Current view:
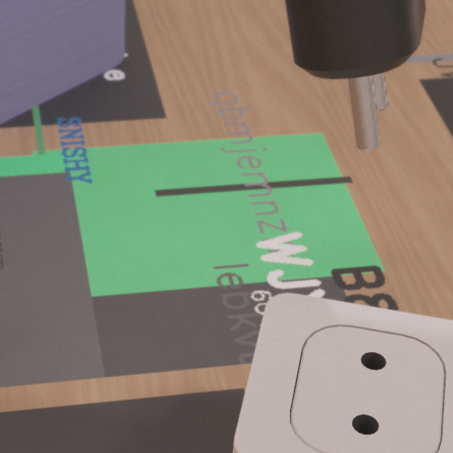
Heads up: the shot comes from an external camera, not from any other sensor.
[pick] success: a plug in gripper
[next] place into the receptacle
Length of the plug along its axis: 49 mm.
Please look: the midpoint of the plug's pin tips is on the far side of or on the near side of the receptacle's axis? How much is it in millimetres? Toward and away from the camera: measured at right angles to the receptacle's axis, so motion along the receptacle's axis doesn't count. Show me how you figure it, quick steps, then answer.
Bottom at (373, 127), receptacle at (369, 391)
Gap along the axis ≈ 61.0 mm
Pushed straight in, it lands at (331, 360)
Its miss has a component of 23.1 px to the far side
Scale that way ≈ 3.28 px/mm
Offset = 23.1 / 3.28 = 7.0 mm
Final answer: 7.0 mm to the far side
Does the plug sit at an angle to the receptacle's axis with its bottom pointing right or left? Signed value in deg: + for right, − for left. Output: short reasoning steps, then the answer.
Bottom at (373, 127)
20 mm back along its center line: (360, 21)
If it were straight, that would be at (390, 30)
The difference has a component of 31.8 px left
At about 5.77 px/mm, that's 31.8 / 5.77 = 5.5 mm
Its back end leans asin(5.5 / 20) = 16° that way, so its bottom points right
Final answer: 16
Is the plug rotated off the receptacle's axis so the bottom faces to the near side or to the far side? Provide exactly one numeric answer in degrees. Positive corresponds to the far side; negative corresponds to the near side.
-11
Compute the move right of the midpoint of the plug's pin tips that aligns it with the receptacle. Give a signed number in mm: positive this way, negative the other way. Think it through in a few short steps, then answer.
Bottom at (373, 127), receptacle at (369, 391)
Gap along the axis ≈ 61.0 mm
Pushed straight in, it lands at (331, 360)
Its miss has a component of 43.0 px left
Scale that way ≈ 4.69 px/mm
Offset = 43.0 / 4.69 = 9.2 mm
Final answer: 9.2
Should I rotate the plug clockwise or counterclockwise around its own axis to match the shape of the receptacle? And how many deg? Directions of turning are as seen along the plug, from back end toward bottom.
0°
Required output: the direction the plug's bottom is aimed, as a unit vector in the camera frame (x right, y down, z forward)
[0.18, 0.87, 0.45]
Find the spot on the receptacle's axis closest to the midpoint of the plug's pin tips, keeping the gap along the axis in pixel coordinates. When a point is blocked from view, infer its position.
(419, 157)
